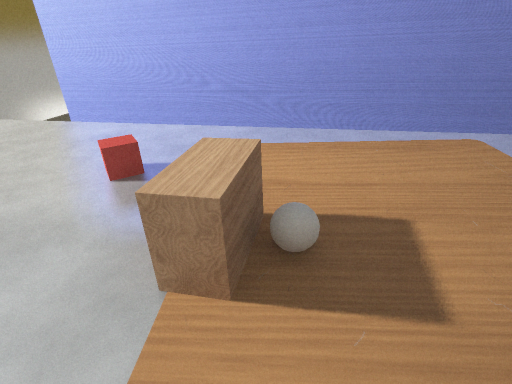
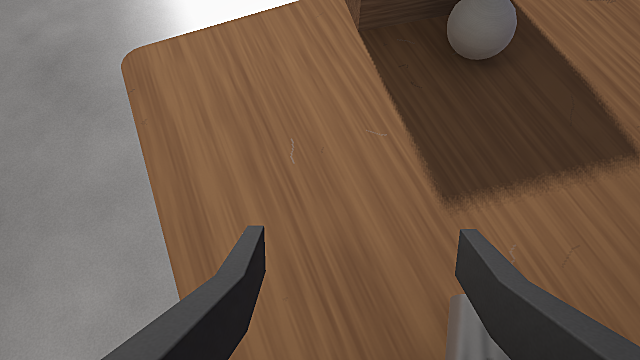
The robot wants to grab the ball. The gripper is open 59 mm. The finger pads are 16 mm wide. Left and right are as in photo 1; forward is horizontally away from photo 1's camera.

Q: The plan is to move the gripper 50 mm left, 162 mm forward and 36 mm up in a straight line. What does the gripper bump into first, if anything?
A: Nothing
